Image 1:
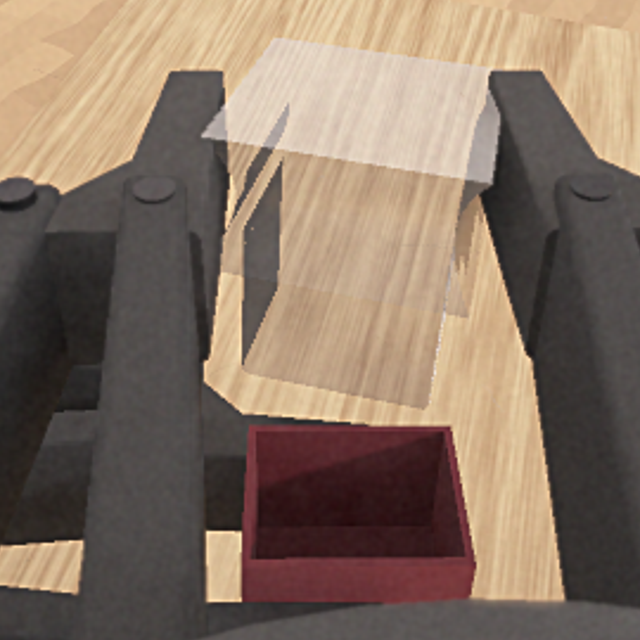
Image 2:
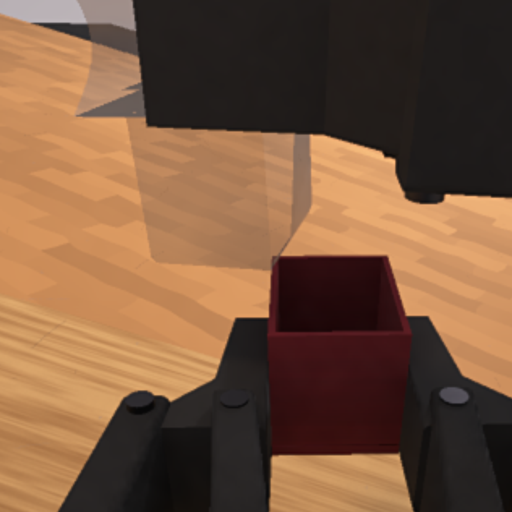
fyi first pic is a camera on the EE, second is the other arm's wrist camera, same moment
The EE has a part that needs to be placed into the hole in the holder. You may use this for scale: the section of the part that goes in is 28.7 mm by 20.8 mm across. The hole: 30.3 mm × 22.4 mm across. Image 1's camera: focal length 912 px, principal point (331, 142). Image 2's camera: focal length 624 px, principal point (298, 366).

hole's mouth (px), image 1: (354, 490)
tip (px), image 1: (347, 348)
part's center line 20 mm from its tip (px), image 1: (355, 246)
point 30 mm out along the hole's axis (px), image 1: (364, 342)
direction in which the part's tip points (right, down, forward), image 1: [-0.06, 0.87, 0.49]
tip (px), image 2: (238, 235)
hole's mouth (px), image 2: (334, 290)
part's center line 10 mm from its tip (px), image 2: (233, 180)
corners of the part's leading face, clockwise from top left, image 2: (157, 262), (214, 208), (308, 212), (270, 270)
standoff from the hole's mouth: 12 mm
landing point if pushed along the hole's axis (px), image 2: (242, 293)
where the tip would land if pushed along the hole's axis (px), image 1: (344, 400)

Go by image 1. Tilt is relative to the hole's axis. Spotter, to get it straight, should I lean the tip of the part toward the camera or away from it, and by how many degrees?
Away from the camera, 2°

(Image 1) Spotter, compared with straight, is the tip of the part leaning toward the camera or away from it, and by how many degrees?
Toward the camera, 2°

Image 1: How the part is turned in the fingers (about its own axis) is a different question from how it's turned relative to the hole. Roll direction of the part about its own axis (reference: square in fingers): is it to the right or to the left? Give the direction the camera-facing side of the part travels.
left

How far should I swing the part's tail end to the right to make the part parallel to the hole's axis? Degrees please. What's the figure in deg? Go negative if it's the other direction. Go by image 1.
-1

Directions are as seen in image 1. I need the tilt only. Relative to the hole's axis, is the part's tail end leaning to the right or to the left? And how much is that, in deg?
1 degree right

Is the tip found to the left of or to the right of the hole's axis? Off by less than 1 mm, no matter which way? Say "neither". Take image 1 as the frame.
left

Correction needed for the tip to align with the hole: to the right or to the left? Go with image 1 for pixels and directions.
right

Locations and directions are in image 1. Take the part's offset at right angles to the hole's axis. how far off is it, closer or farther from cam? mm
farther, 18 mm

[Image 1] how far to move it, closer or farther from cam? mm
closer, 18 mm

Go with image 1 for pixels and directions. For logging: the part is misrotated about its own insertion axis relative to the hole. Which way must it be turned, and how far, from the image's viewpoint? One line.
counterclockwise 15 degrees

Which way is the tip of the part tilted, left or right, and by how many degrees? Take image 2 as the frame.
Right, 2 degrees

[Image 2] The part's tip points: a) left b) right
b

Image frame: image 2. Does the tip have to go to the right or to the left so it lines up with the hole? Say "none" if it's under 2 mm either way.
right

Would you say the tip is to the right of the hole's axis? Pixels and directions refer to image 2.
no
